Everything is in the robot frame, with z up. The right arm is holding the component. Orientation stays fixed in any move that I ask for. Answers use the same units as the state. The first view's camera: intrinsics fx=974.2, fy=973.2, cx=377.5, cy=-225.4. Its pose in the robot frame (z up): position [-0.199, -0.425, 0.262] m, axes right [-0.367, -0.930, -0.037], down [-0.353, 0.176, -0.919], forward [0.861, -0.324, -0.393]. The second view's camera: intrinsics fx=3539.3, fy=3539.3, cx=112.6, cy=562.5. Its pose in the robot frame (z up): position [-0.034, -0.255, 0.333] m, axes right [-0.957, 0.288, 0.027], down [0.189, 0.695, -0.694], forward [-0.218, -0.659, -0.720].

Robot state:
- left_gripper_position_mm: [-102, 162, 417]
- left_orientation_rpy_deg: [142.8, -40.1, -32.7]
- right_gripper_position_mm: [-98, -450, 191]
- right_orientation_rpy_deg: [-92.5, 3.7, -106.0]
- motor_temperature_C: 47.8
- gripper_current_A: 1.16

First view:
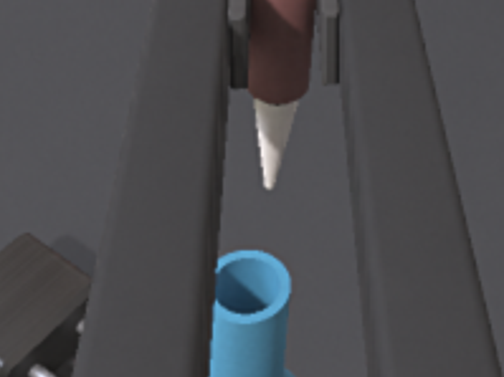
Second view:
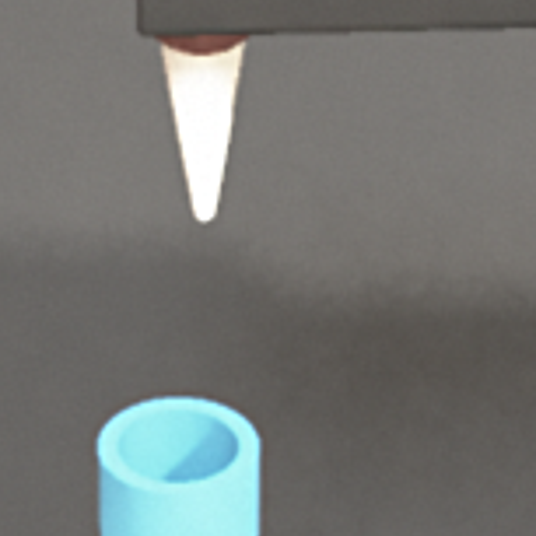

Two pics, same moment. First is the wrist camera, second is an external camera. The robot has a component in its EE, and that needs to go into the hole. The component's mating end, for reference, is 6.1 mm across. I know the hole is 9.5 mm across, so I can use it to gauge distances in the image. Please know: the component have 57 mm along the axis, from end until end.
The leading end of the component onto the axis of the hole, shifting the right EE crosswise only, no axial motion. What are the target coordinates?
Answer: [-95, -448, 191]

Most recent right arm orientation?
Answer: [-92.5, 3.7, -106.0]

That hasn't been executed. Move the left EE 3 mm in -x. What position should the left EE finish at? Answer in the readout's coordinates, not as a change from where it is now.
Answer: [-105, 162, 417]
